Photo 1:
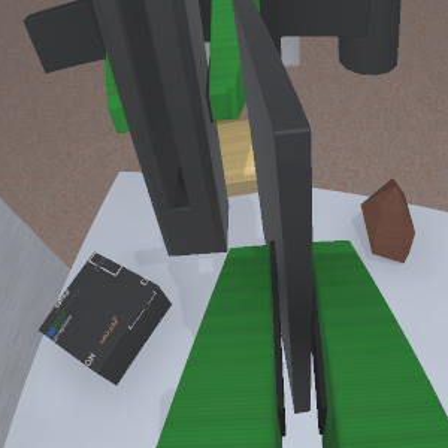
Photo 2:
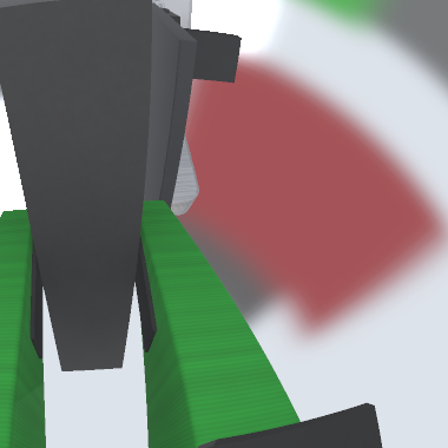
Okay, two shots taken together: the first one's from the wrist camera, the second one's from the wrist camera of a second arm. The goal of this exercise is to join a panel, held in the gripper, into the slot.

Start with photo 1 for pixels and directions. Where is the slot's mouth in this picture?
[153, 99]
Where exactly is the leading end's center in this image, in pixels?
[257, 129]
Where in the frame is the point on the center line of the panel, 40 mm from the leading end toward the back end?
[292, 288]
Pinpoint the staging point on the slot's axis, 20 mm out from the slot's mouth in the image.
[133, 159]
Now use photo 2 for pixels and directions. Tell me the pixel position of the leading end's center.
[170, 177]
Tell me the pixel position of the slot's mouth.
[79, 217]
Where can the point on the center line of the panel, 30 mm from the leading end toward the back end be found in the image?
[151, 112]
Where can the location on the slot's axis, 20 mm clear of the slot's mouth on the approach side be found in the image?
[75, 164]
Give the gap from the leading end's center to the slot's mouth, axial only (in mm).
0.4 mm
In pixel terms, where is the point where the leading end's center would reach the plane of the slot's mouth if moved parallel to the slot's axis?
[170, 178]
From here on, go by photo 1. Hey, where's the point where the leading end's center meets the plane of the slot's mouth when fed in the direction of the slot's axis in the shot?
[257, 128]
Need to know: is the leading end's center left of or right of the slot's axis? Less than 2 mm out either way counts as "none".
Right
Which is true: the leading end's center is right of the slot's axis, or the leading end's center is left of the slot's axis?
Right
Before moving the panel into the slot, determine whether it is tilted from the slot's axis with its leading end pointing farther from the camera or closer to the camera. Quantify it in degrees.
Farther, 1°
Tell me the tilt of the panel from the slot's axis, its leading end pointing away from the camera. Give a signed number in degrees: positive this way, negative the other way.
1
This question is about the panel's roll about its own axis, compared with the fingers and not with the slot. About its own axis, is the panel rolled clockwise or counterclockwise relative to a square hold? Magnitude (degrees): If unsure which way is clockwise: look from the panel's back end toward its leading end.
0°
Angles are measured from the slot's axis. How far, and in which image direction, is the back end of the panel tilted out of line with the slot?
5° to the right
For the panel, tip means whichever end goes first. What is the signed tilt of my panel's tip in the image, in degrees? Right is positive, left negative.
-5°
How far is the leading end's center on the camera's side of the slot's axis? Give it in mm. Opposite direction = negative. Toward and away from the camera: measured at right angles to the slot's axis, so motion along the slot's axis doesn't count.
-3.9
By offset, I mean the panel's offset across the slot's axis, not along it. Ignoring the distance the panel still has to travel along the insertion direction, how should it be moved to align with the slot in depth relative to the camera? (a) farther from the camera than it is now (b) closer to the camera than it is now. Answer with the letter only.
b
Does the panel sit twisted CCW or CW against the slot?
It sits twisted 2° CCW.
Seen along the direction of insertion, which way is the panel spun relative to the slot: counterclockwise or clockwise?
It's spun counterclockwise.
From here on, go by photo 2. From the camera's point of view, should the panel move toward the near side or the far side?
Toward the far side.
